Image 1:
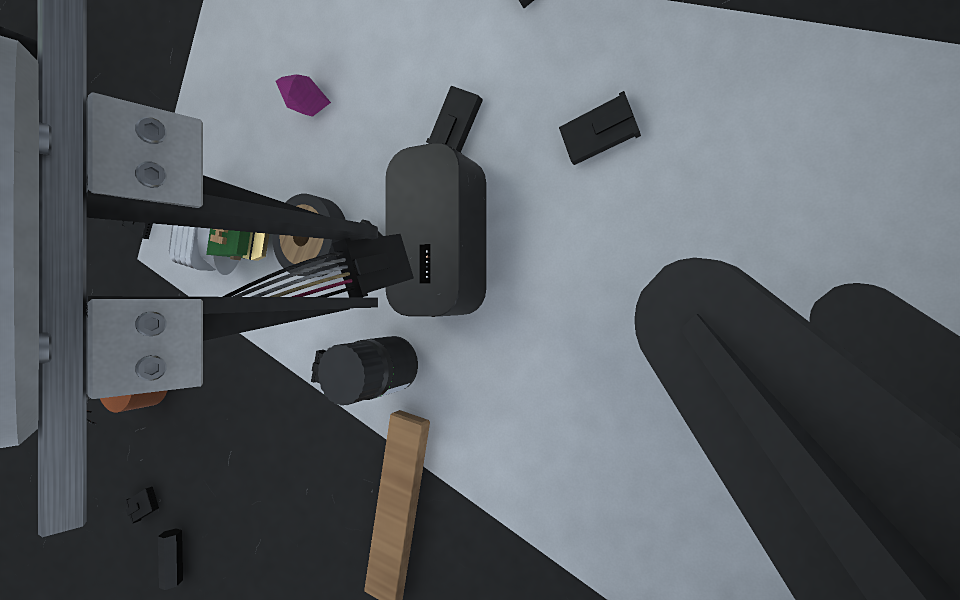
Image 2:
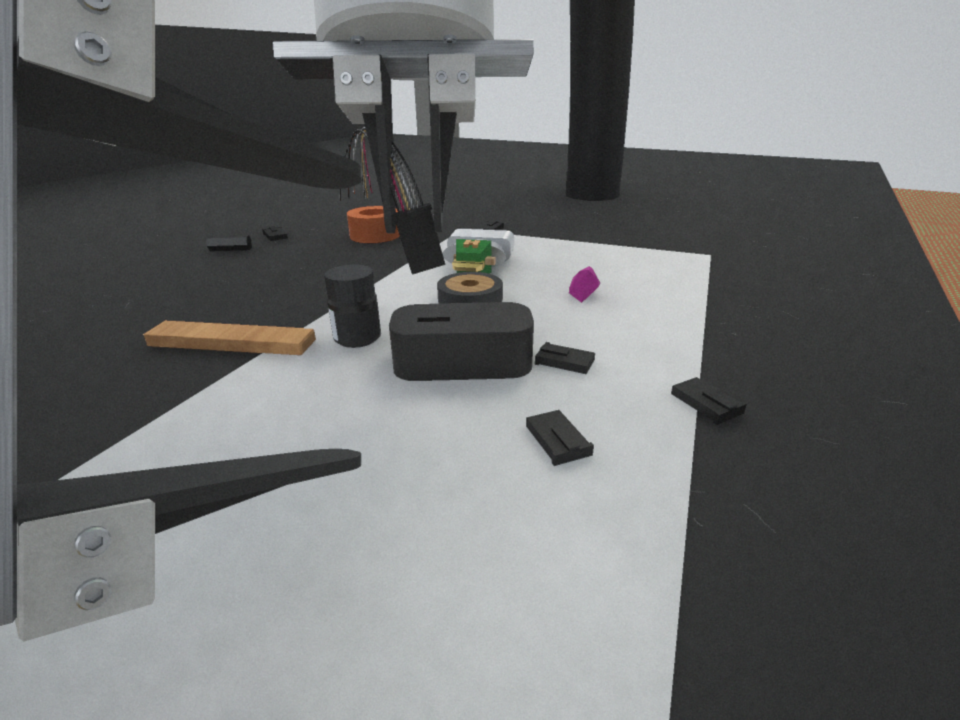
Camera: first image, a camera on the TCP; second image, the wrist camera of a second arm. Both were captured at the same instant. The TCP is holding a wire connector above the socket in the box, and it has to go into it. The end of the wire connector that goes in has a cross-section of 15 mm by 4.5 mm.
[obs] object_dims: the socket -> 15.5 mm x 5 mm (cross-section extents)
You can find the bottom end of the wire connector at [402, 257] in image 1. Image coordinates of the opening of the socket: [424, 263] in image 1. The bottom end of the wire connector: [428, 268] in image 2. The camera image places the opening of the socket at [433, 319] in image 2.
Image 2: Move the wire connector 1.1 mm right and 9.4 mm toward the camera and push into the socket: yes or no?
No. That move goes the wrong way. Tilt the wire connector's back end 12° right, pivoting on its tip. Roll it 12° clockwise, as seen from its back end. Move the wire connector 1.1 mm right and 9.4 mm away from the camera. Then push it straight in.

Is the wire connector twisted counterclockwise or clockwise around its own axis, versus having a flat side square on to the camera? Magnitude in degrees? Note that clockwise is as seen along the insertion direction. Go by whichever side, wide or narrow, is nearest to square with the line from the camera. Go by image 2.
counterclockwise, 3°

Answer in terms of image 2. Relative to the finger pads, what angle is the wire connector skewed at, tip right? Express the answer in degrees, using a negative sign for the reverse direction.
12

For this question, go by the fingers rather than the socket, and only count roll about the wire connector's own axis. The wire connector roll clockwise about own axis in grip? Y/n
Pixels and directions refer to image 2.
no
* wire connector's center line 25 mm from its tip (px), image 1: [350, 269]
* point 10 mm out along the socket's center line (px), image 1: [410, 261]
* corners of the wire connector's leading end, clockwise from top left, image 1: [390, 237], [401, 233], [414, 278], [403, 281]
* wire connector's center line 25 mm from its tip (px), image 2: [411, 211]
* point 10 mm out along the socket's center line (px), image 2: [432, 299]
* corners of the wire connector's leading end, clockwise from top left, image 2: [410, 272], [444, 262], [445, 265], [412, 275]
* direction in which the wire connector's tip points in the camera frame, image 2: [0.22, 0.85, 0.47]
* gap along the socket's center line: 28.5 mm
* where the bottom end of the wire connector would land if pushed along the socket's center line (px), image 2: [431, 328]
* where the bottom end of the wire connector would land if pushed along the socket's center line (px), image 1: [445, 264]
